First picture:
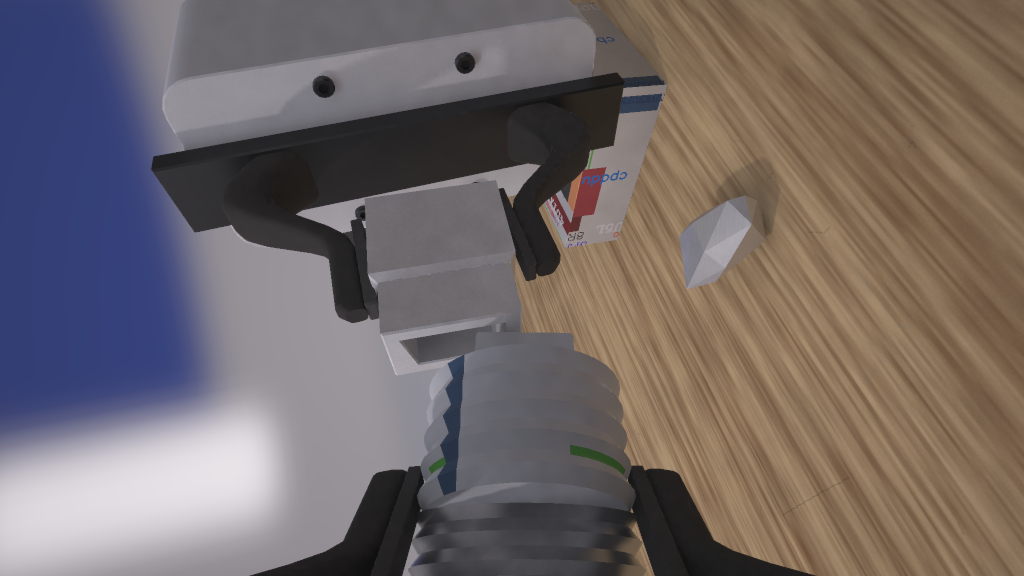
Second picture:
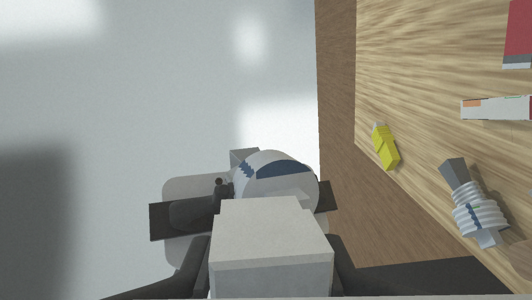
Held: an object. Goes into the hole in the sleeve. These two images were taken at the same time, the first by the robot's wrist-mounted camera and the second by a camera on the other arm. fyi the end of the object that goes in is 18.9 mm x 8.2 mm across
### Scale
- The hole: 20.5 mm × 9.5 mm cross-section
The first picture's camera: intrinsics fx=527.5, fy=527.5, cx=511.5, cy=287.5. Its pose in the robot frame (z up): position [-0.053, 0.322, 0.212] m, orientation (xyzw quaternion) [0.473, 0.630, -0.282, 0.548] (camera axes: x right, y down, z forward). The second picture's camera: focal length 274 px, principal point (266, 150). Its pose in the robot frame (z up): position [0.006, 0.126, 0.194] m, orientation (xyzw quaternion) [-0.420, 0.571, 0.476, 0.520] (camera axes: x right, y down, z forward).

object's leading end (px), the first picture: (523, 343)
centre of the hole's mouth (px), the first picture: (456, 345)
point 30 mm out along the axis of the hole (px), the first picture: (480, 496)
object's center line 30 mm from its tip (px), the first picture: (526, 494)
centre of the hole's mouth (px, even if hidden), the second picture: (259, 216)
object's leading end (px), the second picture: (293, 211)
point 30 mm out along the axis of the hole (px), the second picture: (253, 185)
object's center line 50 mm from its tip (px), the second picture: (256, 172)
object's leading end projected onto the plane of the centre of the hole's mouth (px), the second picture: (294, 213)
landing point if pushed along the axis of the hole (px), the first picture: (521, 335)
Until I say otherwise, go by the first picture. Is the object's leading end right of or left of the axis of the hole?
right
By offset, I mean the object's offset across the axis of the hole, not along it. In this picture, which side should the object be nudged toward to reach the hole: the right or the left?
It should be nudged toward the left.
